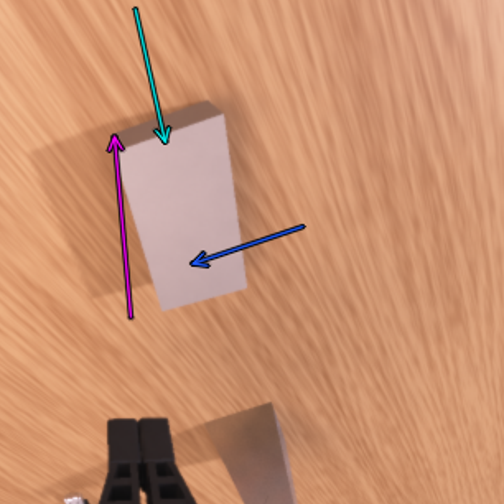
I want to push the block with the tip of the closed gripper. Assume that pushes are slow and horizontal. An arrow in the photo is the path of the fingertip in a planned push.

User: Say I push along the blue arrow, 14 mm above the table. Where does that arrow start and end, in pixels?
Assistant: From (303, 226) to (193, 263)

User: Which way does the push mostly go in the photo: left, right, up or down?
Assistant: left

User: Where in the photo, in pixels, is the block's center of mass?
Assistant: (182, 215)

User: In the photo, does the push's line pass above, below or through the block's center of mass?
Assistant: Below it

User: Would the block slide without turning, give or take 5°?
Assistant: No.
